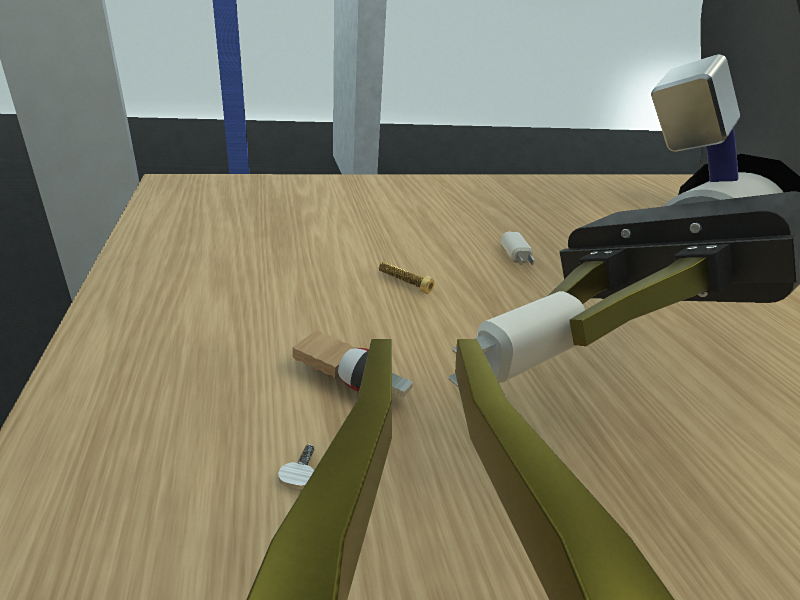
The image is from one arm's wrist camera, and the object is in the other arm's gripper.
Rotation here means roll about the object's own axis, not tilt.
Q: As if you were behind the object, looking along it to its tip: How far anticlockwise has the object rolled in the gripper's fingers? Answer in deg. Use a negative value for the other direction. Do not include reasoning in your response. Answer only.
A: 25
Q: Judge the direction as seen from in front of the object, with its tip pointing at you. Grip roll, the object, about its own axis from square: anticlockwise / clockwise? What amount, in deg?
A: clockwise, 25 degrees
